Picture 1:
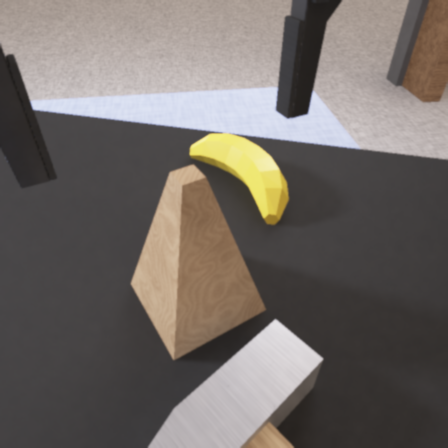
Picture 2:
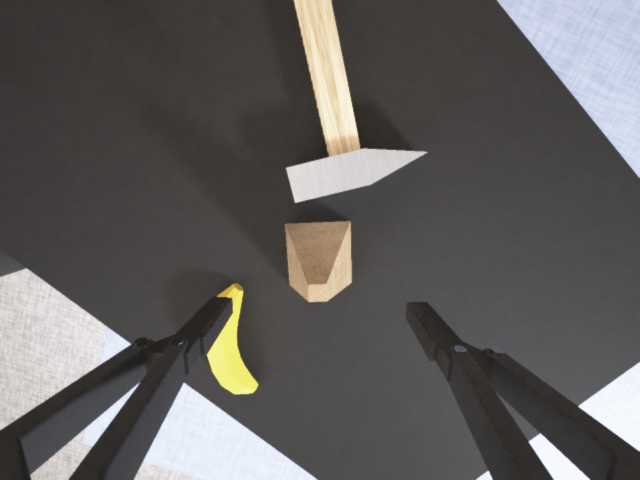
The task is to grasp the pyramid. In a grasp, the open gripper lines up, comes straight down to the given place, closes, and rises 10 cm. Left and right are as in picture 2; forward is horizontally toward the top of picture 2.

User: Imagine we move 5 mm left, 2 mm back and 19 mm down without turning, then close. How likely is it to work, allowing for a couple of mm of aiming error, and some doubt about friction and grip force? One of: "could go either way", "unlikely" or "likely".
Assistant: could go either way
